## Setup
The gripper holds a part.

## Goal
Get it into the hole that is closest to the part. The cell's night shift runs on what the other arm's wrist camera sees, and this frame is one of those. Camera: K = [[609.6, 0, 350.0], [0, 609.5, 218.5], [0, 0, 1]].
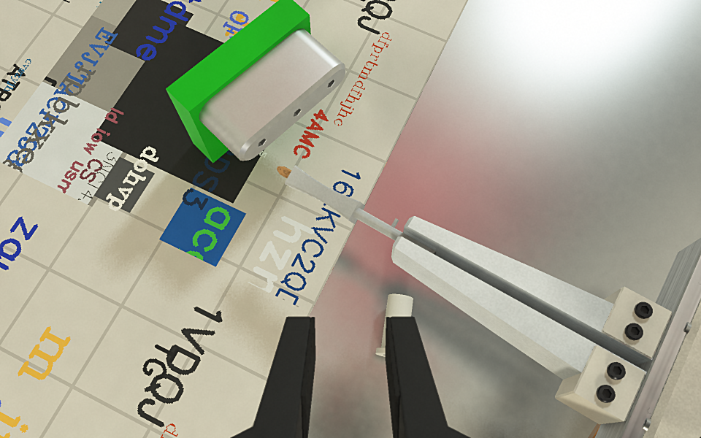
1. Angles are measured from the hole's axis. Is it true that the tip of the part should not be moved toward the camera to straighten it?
No

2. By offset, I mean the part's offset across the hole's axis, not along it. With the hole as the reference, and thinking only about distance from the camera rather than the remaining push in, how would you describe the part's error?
Further from the camera than the target

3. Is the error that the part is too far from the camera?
Yes

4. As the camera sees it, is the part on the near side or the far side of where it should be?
the far side

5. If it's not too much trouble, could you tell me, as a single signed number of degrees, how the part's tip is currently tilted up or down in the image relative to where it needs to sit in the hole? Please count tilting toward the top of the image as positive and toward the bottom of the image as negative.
-13.2°

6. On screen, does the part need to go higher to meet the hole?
Yes

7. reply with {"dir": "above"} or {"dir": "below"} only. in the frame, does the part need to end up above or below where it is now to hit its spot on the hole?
{"dir": "above"}
